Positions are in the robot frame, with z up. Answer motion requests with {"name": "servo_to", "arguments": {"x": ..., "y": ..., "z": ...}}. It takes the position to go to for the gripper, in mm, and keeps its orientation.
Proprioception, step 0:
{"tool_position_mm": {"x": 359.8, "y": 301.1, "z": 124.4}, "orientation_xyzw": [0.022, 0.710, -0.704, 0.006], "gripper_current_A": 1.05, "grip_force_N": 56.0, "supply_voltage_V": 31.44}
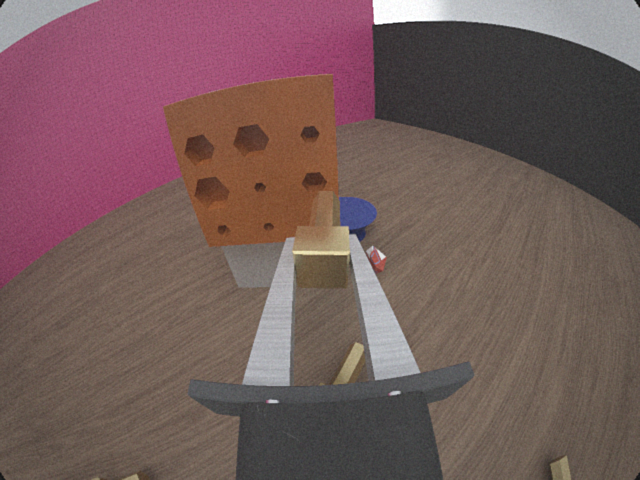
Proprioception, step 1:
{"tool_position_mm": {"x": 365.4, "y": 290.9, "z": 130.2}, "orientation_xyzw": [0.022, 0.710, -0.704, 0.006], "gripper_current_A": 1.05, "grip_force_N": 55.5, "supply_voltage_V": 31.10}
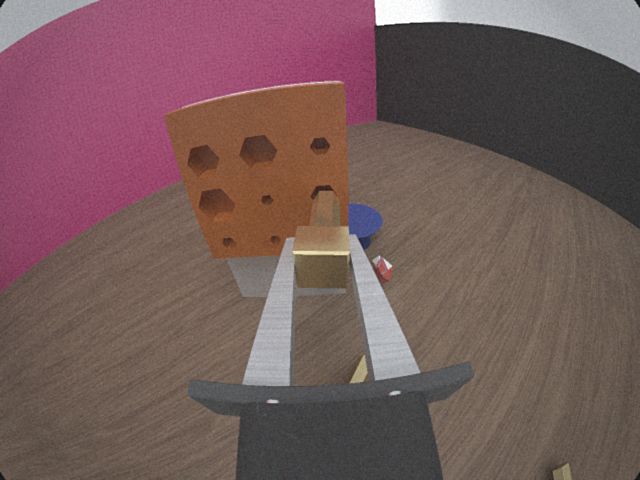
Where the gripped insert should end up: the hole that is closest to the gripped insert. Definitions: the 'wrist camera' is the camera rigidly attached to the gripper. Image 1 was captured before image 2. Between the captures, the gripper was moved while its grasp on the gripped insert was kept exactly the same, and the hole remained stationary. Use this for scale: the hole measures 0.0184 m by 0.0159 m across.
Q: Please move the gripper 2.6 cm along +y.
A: {"name": "servo_to", "arguments": {"x": 365.4, "y": 316.9, "z": 130.2}}
